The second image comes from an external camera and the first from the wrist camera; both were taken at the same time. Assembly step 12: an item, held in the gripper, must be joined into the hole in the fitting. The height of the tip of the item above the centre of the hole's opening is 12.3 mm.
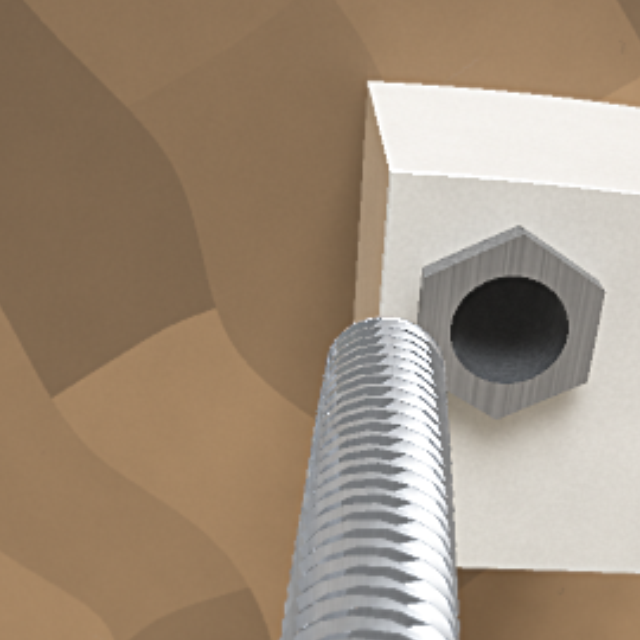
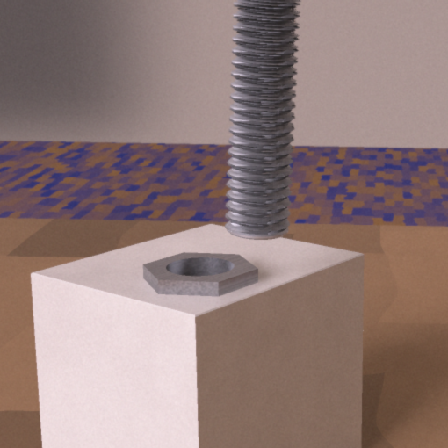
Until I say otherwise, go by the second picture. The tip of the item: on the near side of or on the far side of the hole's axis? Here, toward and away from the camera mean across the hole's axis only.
Near side

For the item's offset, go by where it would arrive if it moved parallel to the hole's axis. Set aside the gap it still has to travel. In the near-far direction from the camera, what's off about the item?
It's too near the camera.

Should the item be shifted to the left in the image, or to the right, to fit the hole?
It should be shifted to the left.

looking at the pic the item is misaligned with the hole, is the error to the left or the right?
to the right

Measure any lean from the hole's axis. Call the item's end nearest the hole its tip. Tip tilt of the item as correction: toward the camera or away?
As correction, the tip should be tilted 4° toward the camera.

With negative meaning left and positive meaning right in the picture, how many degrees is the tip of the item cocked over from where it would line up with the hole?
-3°

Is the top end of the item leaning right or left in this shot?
Right.

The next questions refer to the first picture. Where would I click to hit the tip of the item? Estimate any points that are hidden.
[385, 368]

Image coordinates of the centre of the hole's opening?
[509, 331]

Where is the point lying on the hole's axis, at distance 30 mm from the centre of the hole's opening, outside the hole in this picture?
[550, 442]

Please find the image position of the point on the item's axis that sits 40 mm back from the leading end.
[375, 553]

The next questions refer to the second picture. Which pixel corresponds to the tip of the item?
[257, 230]

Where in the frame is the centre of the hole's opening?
[200, 266]

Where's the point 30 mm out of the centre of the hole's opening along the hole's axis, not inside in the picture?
[197, 151]

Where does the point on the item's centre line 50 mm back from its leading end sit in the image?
[266, 24]

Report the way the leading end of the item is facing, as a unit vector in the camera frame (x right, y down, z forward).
[-0.07, 0.95, 0.30]

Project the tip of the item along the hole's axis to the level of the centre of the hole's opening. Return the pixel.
[257, 278]

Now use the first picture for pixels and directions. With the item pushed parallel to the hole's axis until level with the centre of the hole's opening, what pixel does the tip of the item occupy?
[380, 327]
